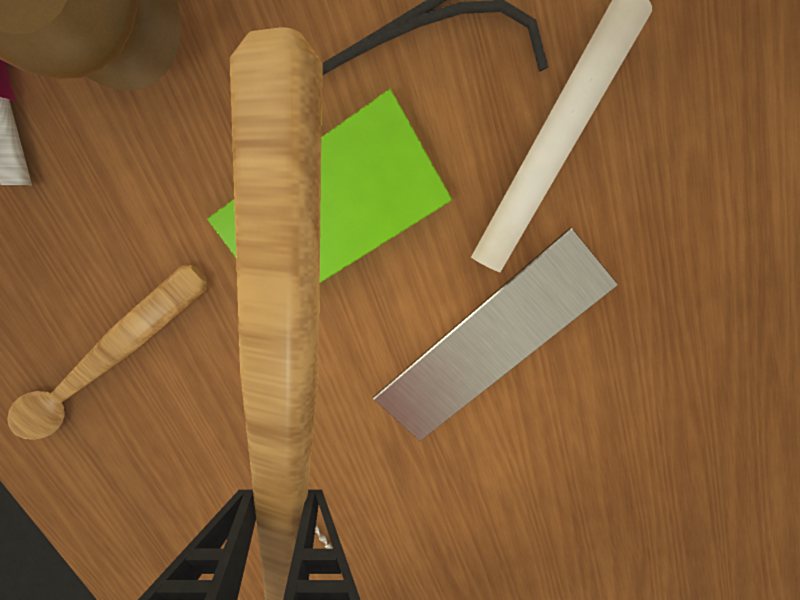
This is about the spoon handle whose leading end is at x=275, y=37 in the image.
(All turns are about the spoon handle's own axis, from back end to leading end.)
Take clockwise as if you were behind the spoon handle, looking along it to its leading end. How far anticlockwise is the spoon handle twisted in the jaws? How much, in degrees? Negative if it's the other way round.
18
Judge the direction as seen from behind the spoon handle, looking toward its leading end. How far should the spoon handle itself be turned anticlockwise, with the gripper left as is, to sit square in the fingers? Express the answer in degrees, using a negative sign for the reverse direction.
-18
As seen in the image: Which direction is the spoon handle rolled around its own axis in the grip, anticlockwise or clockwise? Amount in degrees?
Anticlockwise, 18 degrees
